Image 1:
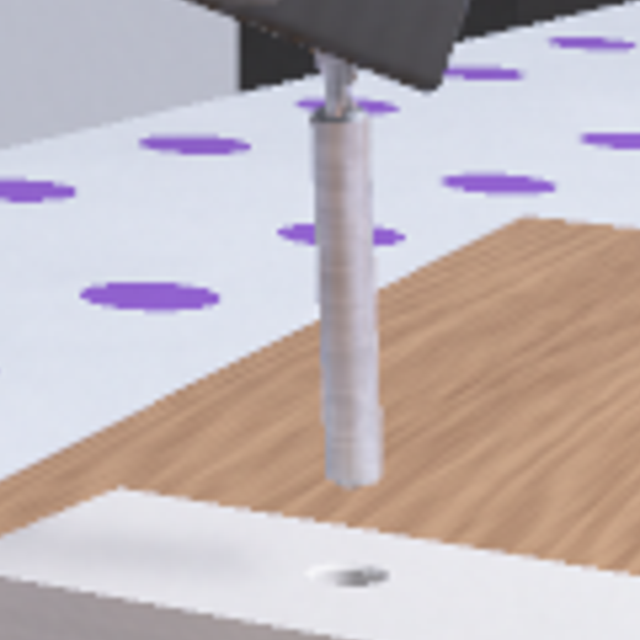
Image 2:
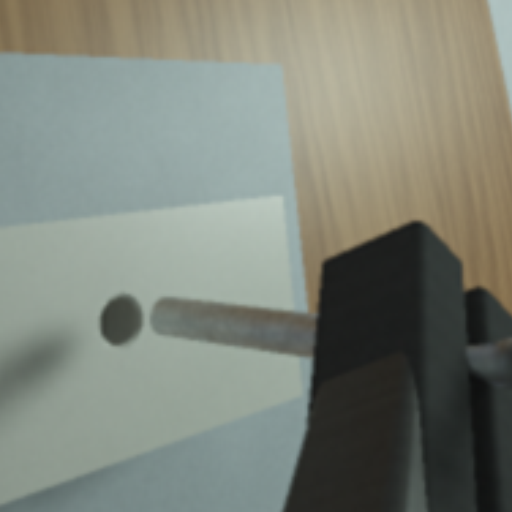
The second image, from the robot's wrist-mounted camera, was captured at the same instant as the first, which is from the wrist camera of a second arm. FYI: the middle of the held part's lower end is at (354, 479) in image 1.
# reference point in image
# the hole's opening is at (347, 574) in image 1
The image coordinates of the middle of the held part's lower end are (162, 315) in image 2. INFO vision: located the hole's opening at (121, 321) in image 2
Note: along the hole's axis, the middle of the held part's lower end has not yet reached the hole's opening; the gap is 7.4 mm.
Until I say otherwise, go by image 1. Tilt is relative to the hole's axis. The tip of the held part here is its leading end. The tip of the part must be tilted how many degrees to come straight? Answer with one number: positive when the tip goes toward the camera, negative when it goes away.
+6°
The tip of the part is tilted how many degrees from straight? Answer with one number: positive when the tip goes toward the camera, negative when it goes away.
-6°
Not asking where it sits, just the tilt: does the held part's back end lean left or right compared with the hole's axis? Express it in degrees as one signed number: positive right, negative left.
-3
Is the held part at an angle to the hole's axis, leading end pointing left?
no
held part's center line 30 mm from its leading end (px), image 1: (338, 75)
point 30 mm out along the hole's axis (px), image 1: (356, 173)
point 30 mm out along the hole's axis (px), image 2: (303, 309)
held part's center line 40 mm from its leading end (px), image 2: (446, 353)
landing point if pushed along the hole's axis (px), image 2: (122, 317)
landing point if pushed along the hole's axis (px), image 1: (352, 574)
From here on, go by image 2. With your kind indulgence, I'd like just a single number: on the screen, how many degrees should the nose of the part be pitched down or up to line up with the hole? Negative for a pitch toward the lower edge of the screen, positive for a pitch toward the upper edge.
-7°
